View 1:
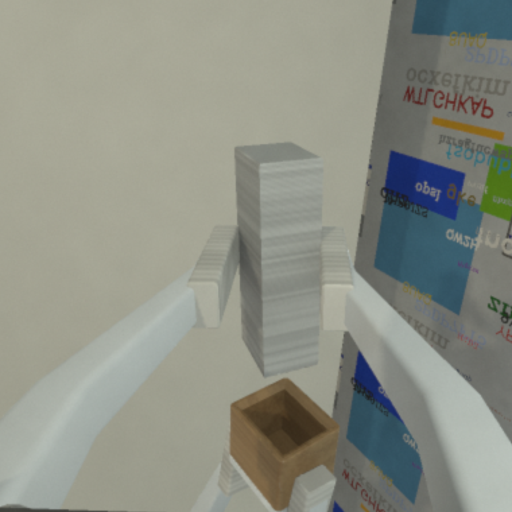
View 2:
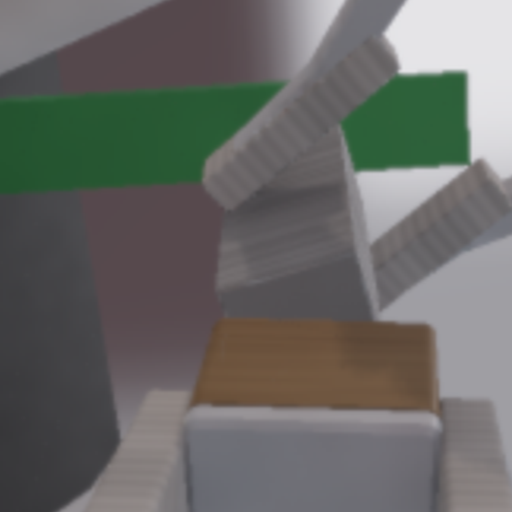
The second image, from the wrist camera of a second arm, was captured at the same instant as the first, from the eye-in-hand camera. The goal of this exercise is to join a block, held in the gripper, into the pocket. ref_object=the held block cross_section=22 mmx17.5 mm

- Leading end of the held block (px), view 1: (278, 352)
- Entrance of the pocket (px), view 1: (284, 415)
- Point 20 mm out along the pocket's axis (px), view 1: (288, 367)
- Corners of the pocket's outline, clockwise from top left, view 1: (242, 405), (285, 384), (327, 424), (283, 450)
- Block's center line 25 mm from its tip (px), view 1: (278, 282)
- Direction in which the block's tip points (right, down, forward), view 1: [0.00, 0.93, 0.38]
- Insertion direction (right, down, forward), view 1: [-0.06, 0.90, 0.43]
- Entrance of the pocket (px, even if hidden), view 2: (324, 401)
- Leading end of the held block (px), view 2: (302, 322)
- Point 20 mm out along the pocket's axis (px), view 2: (332, 335)
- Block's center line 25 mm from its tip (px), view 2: (300, 255)
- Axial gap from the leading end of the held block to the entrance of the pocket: 23.1 mm
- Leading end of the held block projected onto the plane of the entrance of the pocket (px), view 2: (290, 398)
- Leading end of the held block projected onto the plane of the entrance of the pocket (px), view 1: (274, 407)
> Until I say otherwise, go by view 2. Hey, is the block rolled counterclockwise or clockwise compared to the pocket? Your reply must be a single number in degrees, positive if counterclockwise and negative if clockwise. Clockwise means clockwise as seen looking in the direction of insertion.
-16
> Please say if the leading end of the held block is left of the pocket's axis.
Yes
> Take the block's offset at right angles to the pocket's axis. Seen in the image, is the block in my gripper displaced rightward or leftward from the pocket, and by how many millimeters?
Leftward, 4.7 mm
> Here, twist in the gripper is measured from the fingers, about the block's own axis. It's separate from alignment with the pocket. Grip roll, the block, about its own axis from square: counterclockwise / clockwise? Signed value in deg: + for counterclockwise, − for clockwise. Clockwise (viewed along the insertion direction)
24
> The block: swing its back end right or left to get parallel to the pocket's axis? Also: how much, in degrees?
5° right
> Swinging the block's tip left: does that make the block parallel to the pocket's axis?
Yes
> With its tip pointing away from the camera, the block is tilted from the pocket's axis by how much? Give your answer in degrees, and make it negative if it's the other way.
0
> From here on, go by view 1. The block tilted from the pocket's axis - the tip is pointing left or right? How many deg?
4° right
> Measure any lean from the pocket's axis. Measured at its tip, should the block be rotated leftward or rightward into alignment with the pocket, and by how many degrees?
Leftward, 4°
